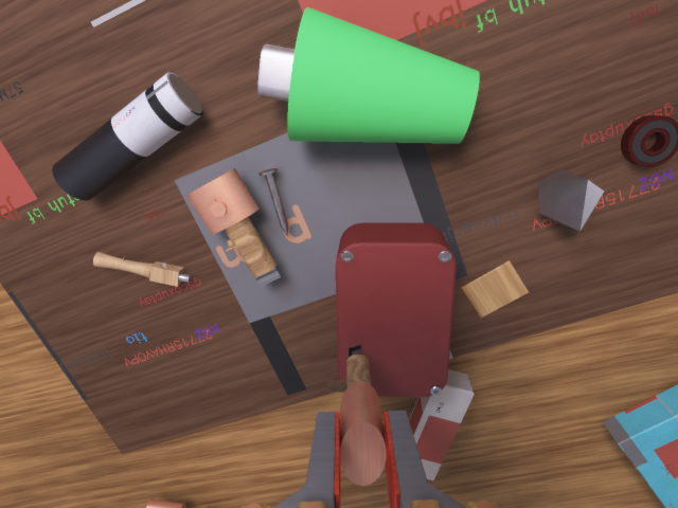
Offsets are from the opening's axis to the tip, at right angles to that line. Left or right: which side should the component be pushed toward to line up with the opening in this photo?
left
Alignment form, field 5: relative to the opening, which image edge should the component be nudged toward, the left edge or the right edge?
Left edge
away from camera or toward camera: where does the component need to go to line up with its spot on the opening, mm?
away from camera, 7 mm
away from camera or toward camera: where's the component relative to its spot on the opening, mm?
toward camera, 7 mm
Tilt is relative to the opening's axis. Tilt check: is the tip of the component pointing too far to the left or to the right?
left
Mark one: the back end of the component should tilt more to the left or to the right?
left
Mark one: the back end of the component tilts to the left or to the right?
right
